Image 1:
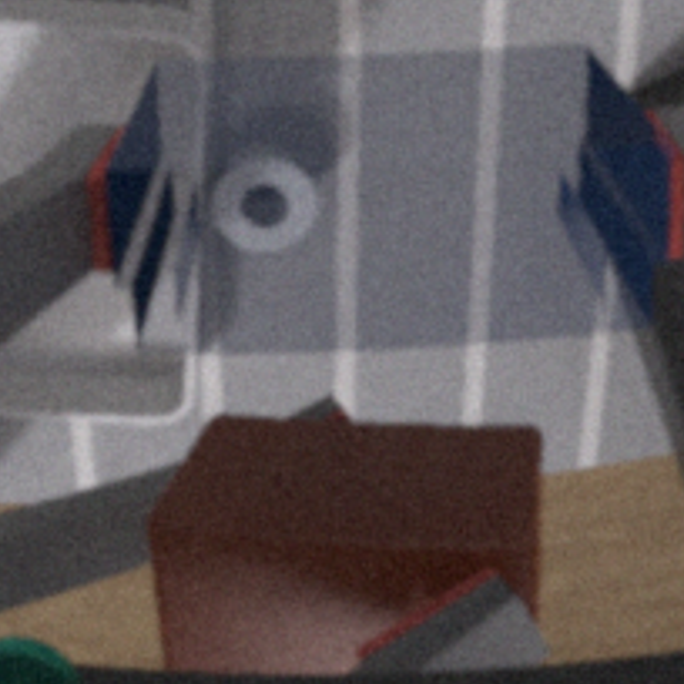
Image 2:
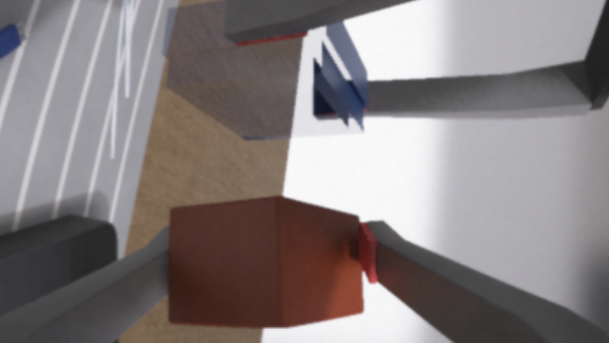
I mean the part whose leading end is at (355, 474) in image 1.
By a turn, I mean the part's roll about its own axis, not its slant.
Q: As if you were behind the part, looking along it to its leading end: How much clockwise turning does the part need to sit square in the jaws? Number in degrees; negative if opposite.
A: 30

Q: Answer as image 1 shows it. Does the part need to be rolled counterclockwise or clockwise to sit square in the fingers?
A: counterclockwise

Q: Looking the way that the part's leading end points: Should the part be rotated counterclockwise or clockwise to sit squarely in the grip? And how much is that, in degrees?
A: 30 degrees clockwise

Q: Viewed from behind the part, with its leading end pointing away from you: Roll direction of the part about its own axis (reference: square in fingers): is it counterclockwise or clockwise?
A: counterclockwise
